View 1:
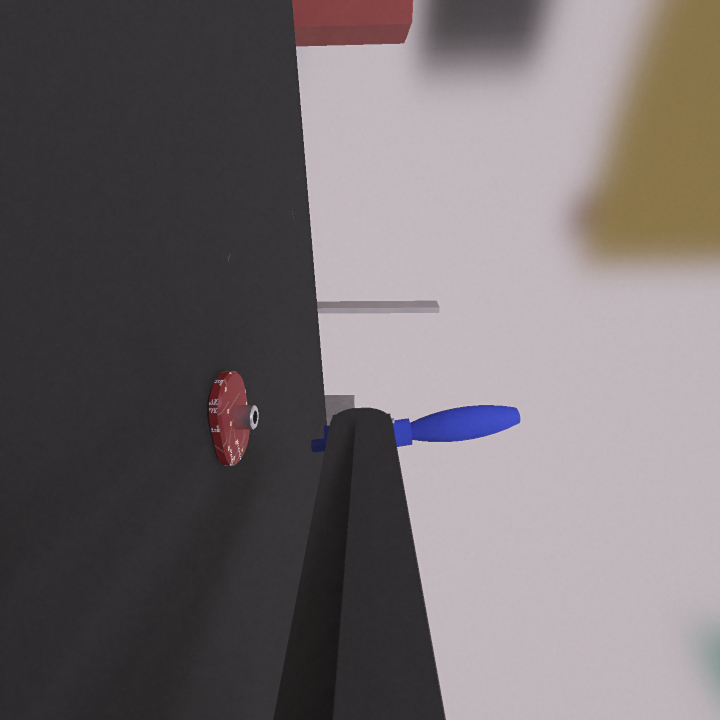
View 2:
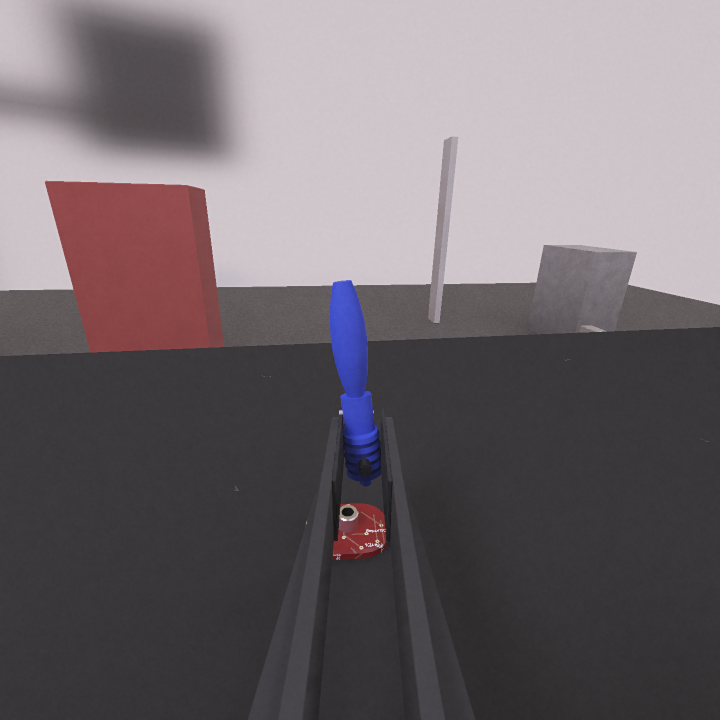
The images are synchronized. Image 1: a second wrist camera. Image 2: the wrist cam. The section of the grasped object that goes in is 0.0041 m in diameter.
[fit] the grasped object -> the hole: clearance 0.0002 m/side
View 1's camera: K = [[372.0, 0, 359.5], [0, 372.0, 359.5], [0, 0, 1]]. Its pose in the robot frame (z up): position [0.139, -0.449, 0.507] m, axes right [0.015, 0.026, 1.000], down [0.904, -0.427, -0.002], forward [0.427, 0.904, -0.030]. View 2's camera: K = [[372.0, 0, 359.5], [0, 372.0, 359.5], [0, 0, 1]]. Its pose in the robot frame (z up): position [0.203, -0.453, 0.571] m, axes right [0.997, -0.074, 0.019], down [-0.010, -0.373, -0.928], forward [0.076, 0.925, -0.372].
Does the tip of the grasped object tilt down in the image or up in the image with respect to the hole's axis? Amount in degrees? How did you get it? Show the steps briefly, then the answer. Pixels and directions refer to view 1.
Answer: Tip at (312, 446)
50 mm back along its center line: (468, 422)
If it were straight, that would be at (471, 447)
The difference has a component of 24.5 px up in the image
At about 3.24 px/mm, that's 24.5 / 3.24 = 7.6 mm
Its back end leans asin(7.6 / 50) = 9° that way, so its tip points down in the image
So: down, 9°
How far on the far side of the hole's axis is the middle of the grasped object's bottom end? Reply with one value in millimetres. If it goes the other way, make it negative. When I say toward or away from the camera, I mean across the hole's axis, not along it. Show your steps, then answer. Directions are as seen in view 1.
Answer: View 1: tip at (312, 446), hole at (255, 417)
View 2: tip at (366, 482), hole at (347, 511)
Let g be the gap along the axis, d the offset away from view 1's camera, and s the offset downward in view 1
s ≈ 9.2 mm
In view 1 it looks 17.7 mm out along the axis: 0.95 g + 0.3 d - 0.01 s = 17.7
In view 2 it looks 6.1 mm across the axis (right is positive): 0.55 d + 0.83 s = 6.1
Solving: g = 19.6 mm, d = -2.8 mm
So: -2.8
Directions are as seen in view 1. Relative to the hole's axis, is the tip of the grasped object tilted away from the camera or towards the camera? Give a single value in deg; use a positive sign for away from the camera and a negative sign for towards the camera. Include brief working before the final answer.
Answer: If it were straight, the grasped object would be seen about 81° from end-on
It's seen about 81° from end-on
Its back end leans 81 - 81 = 0°
So: 0
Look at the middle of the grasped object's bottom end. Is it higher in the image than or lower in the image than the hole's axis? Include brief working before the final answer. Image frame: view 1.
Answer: Tip at (312, 446), hole at (255, 417)
Gap along the axis ≈ 19.6 mm
Pushed straight in, it lands at (250, 446)
Its miss has a component of 28.9 px down in the image
Scale that way ≈ 3.14 px/mm
Offset = 28.9 / 3.14 = 9.2 mm
So: lower
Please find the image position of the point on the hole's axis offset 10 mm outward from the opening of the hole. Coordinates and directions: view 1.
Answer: (285, 417)
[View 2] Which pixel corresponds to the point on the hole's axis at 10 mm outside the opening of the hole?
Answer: (347, 490)
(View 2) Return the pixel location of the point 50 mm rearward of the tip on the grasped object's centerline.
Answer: (348, 335)
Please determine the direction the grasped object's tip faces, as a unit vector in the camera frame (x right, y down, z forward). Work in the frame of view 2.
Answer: [0.11, 0.95, 0.29]
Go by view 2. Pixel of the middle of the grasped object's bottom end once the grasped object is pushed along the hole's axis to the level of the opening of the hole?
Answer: (364, 528)
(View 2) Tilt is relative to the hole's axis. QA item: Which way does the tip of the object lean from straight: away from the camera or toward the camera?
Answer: The tip leans 5° toward the camera.
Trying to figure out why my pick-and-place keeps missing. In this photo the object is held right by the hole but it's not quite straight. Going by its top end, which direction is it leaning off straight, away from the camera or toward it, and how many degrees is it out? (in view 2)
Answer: Away from the camera, 5°
